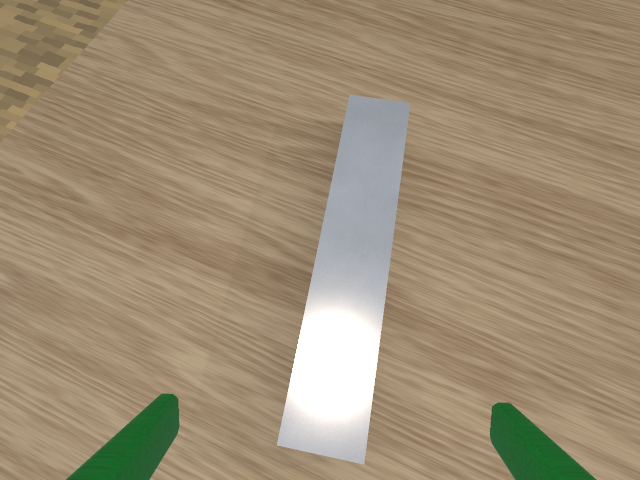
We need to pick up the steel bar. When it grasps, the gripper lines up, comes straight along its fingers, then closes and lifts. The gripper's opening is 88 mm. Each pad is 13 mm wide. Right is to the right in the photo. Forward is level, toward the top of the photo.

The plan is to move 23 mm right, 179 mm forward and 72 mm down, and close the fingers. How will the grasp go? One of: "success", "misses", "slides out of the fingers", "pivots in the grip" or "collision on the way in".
misses

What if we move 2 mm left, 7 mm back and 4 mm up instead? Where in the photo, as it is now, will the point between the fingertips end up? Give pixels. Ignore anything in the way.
[328, 447]

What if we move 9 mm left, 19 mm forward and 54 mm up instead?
[283, 312]

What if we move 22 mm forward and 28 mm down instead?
[331, 347]

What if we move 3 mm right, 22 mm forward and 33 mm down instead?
[338, 348]

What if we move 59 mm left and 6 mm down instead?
[133, 416]

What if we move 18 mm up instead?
[335, 421]

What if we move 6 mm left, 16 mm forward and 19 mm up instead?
[311, 349]

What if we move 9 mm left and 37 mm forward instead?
[303, 288]
